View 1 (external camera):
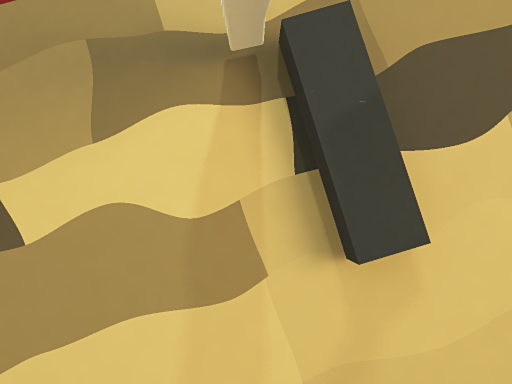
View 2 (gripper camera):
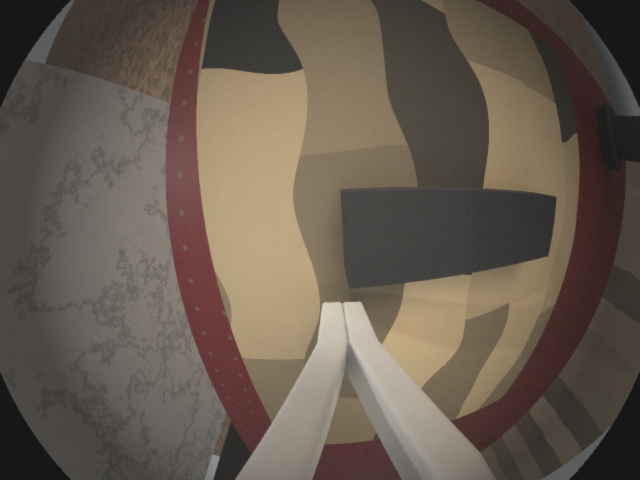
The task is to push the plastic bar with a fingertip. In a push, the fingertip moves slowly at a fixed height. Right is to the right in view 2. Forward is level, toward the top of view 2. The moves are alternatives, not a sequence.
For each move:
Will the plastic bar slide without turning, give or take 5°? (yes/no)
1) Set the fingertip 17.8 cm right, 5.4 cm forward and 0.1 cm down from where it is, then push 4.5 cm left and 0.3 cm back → yes
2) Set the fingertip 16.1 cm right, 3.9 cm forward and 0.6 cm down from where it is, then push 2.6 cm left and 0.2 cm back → yes
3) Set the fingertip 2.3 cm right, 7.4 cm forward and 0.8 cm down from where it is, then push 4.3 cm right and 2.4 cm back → no
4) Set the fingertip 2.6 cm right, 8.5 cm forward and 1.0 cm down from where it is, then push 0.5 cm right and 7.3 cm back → no
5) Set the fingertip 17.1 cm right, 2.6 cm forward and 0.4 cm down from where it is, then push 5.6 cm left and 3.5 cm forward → no
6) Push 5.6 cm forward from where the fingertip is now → no
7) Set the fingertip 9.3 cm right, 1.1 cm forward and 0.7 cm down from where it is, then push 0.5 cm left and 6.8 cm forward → no
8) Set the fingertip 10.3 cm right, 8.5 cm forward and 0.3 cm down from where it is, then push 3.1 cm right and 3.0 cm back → no
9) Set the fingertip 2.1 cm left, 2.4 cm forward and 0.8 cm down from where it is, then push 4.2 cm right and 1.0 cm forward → yes
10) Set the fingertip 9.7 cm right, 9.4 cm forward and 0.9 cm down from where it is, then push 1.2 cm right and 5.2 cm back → no
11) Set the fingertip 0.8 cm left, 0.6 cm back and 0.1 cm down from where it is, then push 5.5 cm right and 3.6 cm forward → no
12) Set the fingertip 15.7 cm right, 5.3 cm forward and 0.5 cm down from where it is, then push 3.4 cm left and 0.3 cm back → yes
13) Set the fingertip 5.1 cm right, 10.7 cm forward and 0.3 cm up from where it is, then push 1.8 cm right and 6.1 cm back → yes
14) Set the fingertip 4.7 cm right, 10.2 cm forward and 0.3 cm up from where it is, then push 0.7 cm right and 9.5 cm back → no
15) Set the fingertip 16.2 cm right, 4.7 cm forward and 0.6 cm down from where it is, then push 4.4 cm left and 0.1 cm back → yes
